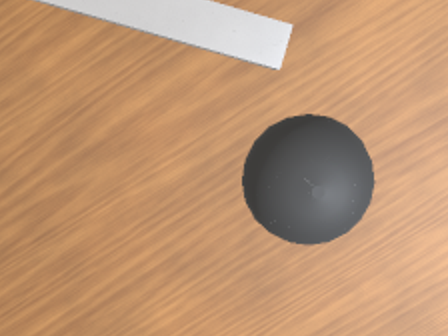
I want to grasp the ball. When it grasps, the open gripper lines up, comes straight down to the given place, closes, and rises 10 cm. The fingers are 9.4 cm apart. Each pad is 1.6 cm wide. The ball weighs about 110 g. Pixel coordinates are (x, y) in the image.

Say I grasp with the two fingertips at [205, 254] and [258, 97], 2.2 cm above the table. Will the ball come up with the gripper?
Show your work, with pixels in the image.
Way in: clear.
The fingers overlap it by 3.0 cm from their tips.
They only catch its edge, so the first finger pushes it aside.
Answer: No
